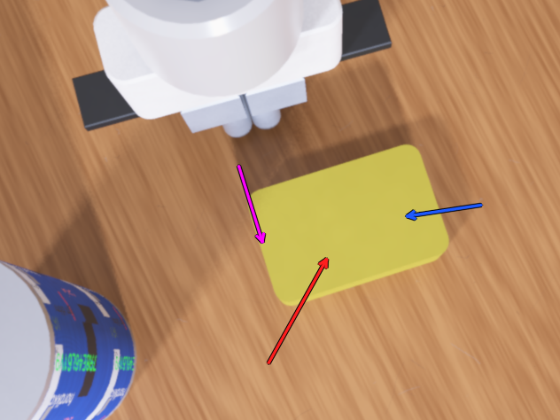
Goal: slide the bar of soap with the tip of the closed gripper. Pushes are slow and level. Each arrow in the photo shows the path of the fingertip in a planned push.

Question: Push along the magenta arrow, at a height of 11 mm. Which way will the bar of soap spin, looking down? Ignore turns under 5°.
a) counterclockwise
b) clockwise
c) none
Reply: a
